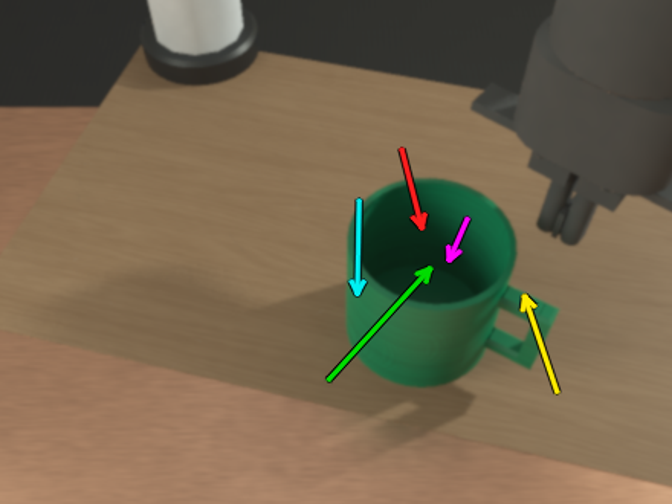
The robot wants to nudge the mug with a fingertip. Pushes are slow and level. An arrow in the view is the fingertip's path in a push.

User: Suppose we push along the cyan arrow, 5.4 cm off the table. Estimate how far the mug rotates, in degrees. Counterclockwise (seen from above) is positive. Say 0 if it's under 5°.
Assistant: 45
